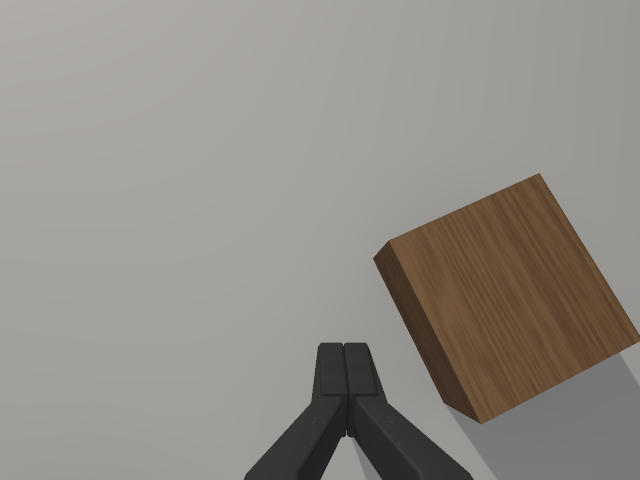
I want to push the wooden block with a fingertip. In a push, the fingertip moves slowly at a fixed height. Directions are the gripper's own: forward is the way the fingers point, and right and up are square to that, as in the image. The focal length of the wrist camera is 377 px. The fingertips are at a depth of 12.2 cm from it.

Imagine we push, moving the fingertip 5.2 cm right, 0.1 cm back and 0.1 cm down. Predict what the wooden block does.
It slides, and turns counterclockwise by about 35° (seen from above).

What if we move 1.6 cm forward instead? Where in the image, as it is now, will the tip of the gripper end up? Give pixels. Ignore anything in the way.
(339, 332)

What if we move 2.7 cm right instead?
(426, 363)

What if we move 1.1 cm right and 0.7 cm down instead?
(375, 379)
